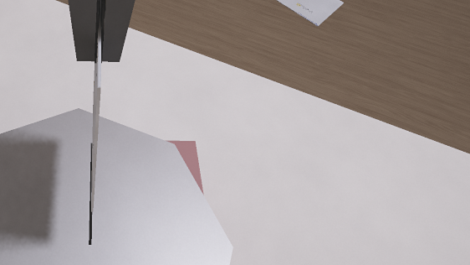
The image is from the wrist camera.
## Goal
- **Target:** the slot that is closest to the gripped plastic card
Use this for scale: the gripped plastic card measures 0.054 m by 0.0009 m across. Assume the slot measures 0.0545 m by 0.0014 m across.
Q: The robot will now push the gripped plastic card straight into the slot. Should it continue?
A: Yes. It's lined up and straight, so push it straight in.

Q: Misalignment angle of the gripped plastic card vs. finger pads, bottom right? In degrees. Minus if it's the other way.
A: 0

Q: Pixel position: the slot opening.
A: [91, 190]

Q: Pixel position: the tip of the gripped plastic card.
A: [93, 150]

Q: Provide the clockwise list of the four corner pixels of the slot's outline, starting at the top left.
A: [90, 144], [93, 144], [91, 243], [88, 243]

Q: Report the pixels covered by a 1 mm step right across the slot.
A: 1.9

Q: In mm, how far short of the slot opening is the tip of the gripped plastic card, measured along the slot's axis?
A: 43.8 mm

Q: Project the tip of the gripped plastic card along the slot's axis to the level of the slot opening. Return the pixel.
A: [91, 190]
